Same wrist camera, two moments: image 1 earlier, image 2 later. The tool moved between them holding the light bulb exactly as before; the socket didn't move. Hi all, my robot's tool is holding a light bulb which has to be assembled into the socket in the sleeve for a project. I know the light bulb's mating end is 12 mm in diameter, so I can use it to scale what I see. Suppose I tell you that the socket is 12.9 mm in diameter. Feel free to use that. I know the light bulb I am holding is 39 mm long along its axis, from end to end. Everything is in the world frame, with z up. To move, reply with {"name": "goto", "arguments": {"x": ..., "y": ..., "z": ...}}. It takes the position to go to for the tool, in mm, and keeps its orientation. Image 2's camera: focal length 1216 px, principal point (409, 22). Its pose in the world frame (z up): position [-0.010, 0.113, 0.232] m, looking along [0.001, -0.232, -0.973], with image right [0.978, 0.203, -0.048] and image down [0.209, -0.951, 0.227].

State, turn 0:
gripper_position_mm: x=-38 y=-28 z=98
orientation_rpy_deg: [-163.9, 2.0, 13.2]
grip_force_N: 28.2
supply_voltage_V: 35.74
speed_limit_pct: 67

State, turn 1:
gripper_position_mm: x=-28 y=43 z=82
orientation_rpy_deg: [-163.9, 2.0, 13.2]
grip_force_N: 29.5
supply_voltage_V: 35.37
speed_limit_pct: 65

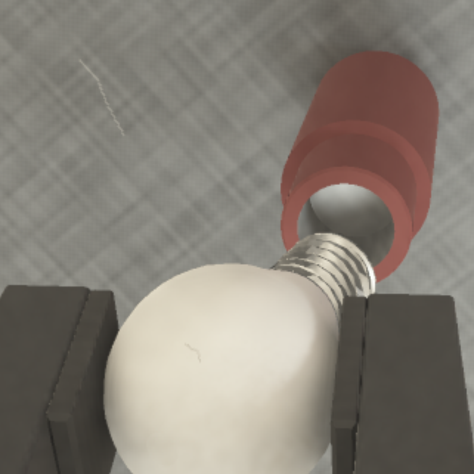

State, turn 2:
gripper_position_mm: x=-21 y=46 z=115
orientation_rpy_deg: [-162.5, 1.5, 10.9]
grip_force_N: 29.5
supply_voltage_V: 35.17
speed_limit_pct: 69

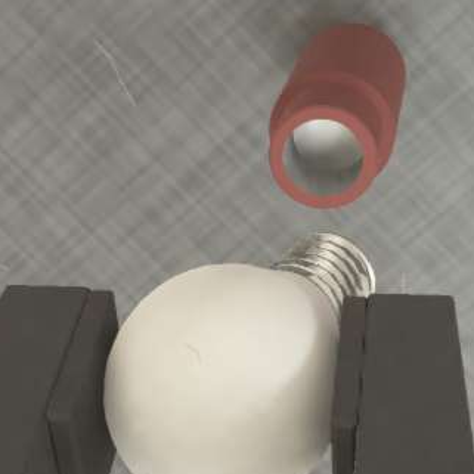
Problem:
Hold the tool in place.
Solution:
{"name": "goto", "arguments": {"x": -21, "y": 46, "z": 115}}

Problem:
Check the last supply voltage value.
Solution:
35.17 V

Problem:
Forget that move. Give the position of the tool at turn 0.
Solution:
x=-38 y=-28 z=98
